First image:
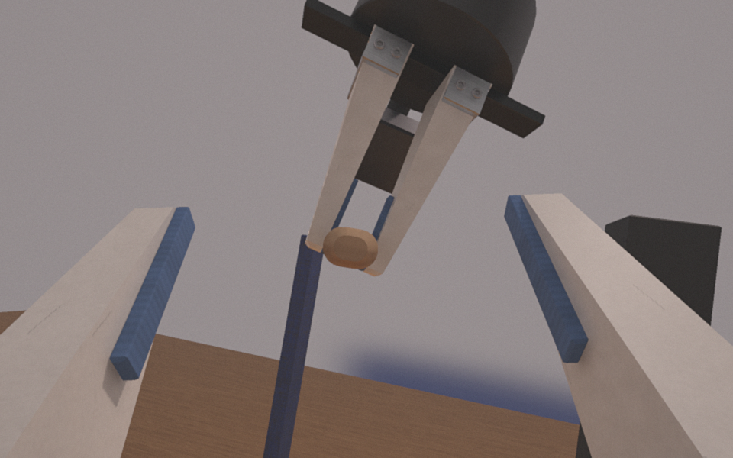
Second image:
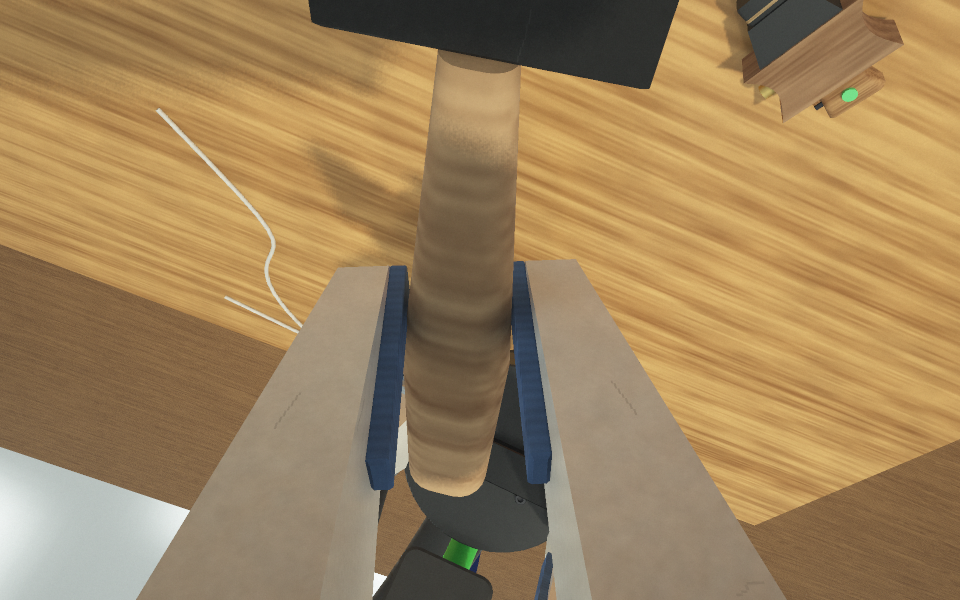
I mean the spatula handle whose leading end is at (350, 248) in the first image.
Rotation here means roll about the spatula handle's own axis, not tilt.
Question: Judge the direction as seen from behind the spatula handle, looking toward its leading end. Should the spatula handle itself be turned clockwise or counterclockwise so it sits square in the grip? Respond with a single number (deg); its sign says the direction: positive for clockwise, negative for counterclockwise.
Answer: -15
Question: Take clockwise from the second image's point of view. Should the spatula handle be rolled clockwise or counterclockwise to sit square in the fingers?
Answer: Counterclockwise
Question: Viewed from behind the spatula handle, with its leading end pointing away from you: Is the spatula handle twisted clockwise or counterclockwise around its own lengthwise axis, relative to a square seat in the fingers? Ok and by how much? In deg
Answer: 15° clockwise
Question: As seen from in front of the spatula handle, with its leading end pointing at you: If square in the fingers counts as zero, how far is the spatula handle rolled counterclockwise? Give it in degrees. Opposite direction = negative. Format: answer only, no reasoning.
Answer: +15
